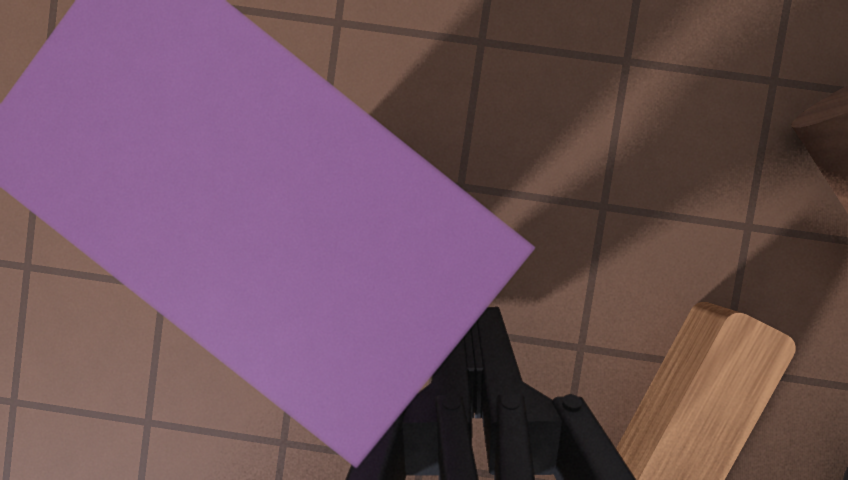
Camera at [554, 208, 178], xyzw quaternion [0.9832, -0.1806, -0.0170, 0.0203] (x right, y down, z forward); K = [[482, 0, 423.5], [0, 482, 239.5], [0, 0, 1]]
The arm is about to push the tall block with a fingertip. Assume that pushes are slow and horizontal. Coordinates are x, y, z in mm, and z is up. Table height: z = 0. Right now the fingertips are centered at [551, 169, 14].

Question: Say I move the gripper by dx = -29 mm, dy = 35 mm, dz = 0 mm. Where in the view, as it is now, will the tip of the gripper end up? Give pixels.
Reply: [352, 264]

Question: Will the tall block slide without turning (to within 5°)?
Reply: No.
